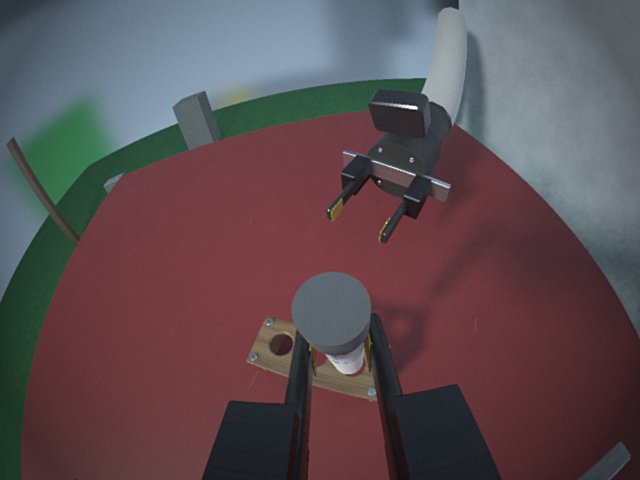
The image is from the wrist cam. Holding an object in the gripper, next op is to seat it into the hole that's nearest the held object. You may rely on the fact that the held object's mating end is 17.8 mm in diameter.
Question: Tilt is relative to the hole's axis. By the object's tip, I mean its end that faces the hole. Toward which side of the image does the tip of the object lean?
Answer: Right
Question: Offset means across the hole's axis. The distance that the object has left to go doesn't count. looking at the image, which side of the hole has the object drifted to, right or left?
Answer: left
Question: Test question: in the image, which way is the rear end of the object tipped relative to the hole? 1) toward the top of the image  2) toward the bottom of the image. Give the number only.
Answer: 2
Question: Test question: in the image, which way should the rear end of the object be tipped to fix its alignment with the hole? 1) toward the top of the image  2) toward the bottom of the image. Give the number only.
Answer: 1
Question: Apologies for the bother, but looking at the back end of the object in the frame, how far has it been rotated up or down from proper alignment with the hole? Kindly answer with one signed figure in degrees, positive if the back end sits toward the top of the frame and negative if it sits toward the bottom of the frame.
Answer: -7°
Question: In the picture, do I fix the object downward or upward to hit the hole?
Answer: Fix it upward in the picture.
